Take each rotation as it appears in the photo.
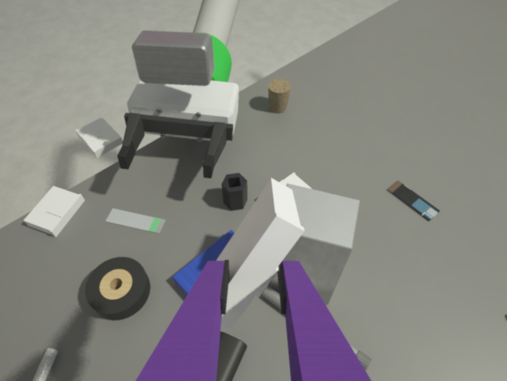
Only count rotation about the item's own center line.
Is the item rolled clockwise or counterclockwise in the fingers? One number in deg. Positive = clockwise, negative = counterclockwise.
31
